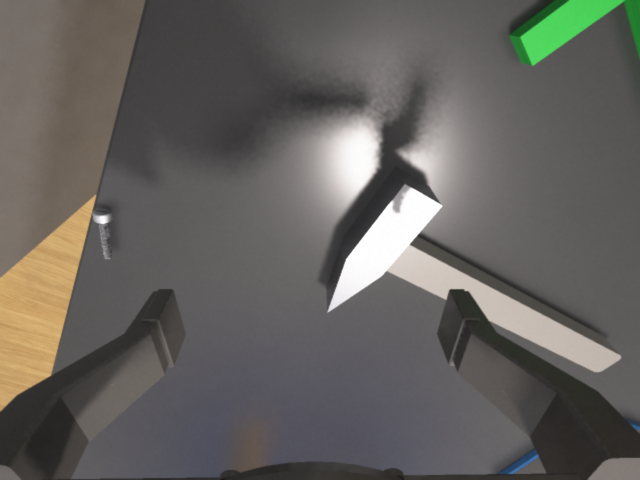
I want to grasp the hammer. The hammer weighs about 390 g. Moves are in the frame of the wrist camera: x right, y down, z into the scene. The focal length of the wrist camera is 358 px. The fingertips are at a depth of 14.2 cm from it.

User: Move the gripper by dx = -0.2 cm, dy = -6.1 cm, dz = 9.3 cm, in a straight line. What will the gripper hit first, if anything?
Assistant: The hammer
